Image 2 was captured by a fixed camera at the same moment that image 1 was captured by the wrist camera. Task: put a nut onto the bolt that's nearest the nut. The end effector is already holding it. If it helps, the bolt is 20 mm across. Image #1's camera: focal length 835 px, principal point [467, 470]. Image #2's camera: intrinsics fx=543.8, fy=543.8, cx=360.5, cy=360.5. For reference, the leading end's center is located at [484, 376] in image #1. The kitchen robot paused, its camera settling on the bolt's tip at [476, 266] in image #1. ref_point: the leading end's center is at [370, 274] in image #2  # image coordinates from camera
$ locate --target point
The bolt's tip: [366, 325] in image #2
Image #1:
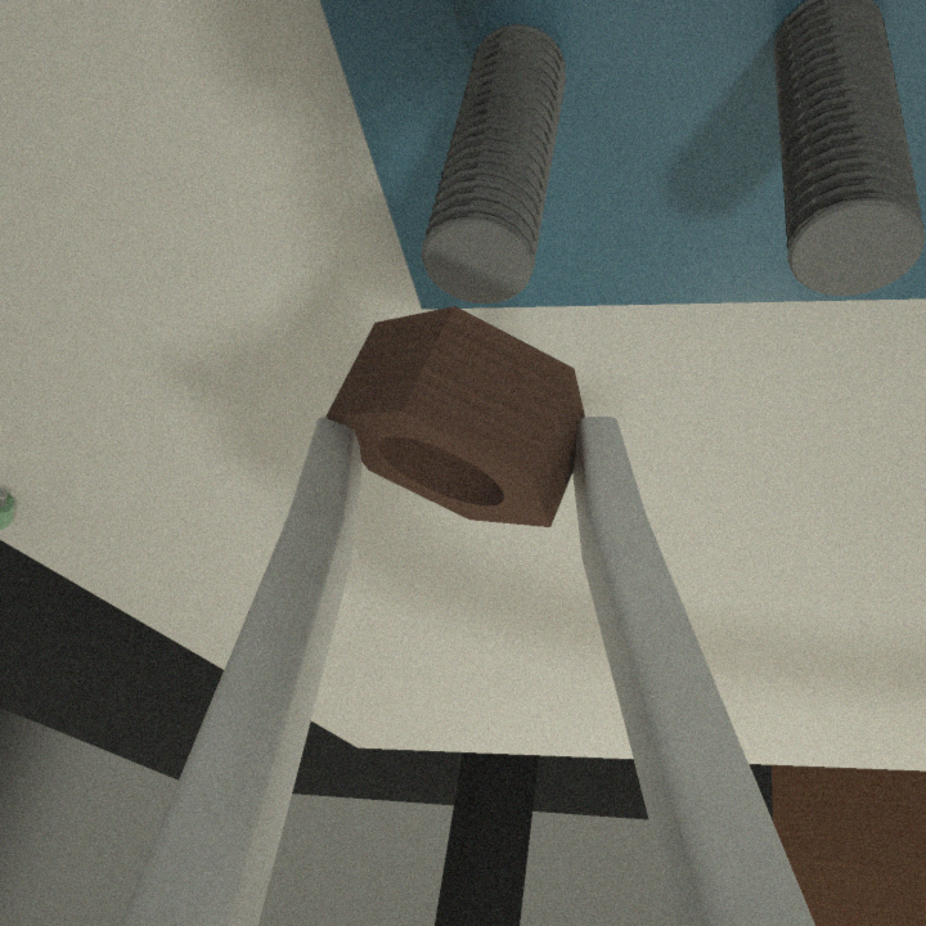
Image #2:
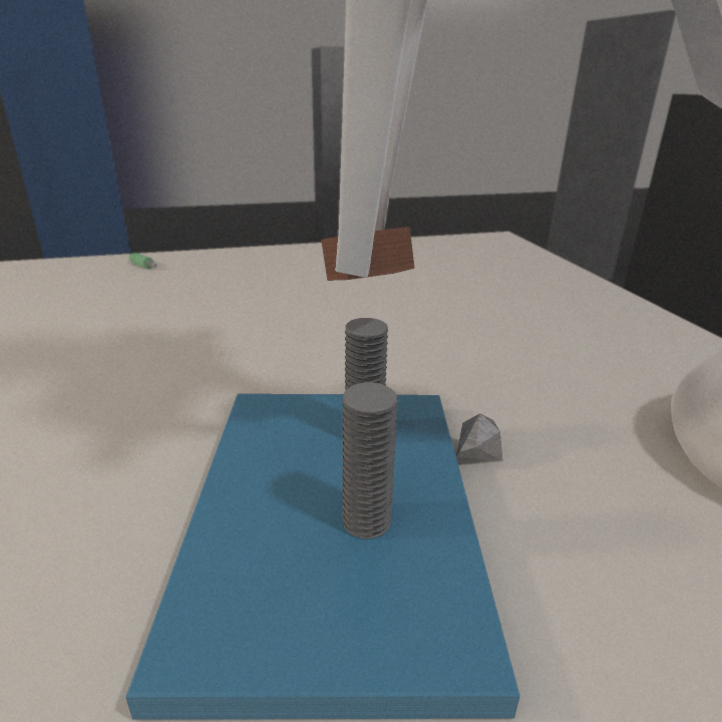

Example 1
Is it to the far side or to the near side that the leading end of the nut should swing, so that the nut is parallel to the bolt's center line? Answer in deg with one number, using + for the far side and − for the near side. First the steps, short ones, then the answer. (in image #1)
If it were straight, the nut would be seen about 51° from end-on
It's seen about 65° from end-on
Its rear end leans 65 - 51 = 14° to the far side, so its leading end points to the near side
Final answer: 14
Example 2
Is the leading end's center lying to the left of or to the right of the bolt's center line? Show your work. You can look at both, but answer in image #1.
Leading end at [484, 376], bolt at [476, 266]
Gap along the axis ≈ 25.8 mm
Pushed straight on, it lands at [507, 259]
Its miss has a component of 28.8 px right
Scale that way ≈ 5.84 px/mm
Offset = 28.8 / 5.84 = 4.9 mm
Final answer: Right
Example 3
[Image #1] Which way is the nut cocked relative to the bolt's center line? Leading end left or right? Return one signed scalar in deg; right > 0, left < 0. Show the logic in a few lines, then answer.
Leading end at [484, 376]
10 mm back along its center line: [458, 432]
If it were straight, that would be at [474, 429]
The difference has a component of 14.3 px left
At about 6.75 px/mm, that's 14.3 / 6.75 = 2.1 mm
Its rear end leans asin(2.1 / 10) = 12° that way, so its leading end points right
Final answer: 12
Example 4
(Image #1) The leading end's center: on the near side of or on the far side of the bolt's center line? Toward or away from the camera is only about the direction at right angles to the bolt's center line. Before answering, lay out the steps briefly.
Image #1: leading end at [484, 376], bolt at [476, 266]
Image #2: leading end at [370, 274], bolt at [366, 325]
Let g be the gap along the axis, d the offset away from image #1's camera, and s the offset to the right in image #1
s ≈ 4.9 mm
In image #1 it looks 15.8 mm out along the axis: 0.7 g + 0.72 d - 0.02 s = 15.8
In image #2 it looks 1.3 mm across the axis (right is positive): -0.96 d - 0.29 s = 1.3
Solving: g = 25.6 mm, d = -2.8 mm
Final answer: Near side
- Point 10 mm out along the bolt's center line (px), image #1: [467, 308]
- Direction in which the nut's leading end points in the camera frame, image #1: [0.39, -0.86, 0.32]
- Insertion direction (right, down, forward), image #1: [0.16, -0.83, 0.53]
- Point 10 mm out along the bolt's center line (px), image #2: [367, 304]
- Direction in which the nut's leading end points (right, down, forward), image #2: [0.14, 0.97, 0.20]
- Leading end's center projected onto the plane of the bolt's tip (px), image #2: [369, 330]
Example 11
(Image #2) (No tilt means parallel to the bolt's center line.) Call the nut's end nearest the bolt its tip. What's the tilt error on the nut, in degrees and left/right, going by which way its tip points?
9° right
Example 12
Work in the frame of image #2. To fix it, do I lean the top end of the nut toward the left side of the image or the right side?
Right side
